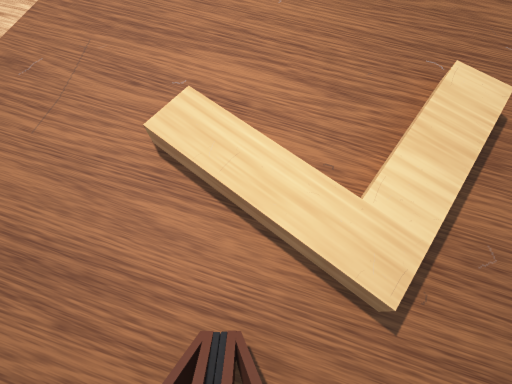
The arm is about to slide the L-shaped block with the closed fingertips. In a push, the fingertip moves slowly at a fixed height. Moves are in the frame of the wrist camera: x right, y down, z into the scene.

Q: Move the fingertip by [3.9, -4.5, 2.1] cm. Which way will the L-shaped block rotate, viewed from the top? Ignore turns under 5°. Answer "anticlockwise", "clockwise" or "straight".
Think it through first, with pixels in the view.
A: The push goes from [220, 339] to [322, 203].
In the view, it goes mostly up.
The center of mass is at [348, 168].
The push's line passes through the center of mass.
Pushing up, through the center of mass, slides it with almost no turn.
Answer: straight

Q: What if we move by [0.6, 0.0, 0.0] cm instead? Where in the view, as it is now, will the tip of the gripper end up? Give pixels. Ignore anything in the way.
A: [238, 339]
